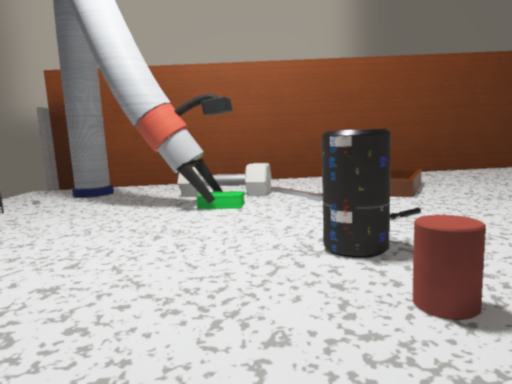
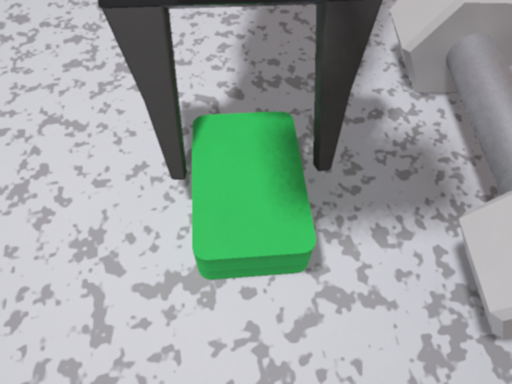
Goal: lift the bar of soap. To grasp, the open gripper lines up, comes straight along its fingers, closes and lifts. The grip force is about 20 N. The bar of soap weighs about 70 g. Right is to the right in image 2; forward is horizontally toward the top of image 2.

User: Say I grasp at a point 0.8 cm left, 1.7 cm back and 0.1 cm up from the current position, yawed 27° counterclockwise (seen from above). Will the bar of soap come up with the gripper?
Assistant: No.
